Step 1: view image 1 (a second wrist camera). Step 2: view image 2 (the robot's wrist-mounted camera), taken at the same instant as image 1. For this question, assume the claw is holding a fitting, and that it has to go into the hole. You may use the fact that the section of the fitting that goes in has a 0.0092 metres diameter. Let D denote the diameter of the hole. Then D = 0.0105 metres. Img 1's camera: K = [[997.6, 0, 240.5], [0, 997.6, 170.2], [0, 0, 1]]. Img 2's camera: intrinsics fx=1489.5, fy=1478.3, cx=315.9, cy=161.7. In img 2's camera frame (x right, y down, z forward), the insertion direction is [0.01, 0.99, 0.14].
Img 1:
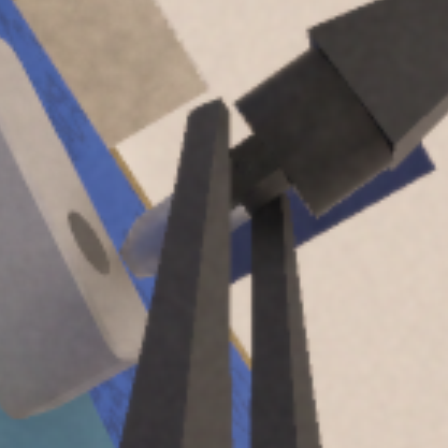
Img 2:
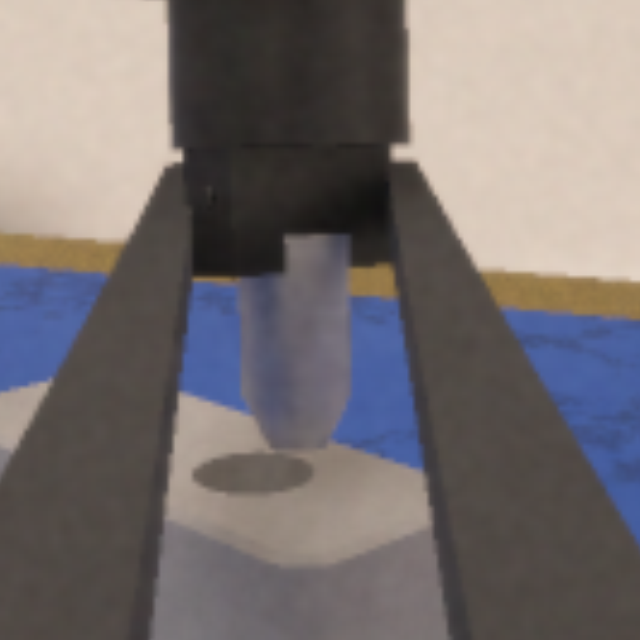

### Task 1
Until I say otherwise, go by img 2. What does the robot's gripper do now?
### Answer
Swing the fitting's back end 9° nearer to the camera, pivoting on its tip. Move the fitting 4 mm to the left and 4 mm further from the camera. Then guide it straight in.

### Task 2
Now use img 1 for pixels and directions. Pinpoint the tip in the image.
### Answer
[129, 264]

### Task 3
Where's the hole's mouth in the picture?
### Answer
[89, 243]

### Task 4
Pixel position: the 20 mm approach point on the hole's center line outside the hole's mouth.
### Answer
[210, 173]

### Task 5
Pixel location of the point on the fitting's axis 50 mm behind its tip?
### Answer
[419, 57]

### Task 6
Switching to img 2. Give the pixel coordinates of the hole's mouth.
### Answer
[253, 472]

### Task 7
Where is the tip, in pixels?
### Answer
[298, 446]

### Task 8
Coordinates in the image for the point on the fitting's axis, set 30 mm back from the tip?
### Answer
[289, 89]

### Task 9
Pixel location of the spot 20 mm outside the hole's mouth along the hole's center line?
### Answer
[249, 246]

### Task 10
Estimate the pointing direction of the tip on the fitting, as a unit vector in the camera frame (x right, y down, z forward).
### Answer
[0.03, 1.00, -0.01]

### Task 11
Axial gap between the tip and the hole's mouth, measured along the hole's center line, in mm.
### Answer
4 mm

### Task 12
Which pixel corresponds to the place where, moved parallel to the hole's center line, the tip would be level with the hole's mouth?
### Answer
[298, 488]

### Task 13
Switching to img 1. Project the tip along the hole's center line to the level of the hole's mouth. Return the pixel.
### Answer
[107, 277]

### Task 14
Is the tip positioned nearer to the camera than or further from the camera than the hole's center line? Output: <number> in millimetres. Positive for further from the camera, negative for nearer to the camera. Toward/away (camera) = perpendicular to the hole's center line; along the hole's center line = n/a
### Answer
-1

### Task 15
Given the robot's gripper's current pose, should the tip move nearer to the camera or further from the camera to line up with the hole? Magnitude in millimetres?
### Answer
further, 1 mm

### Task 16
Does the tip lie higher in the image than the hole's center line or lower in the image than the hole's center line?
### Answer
lower
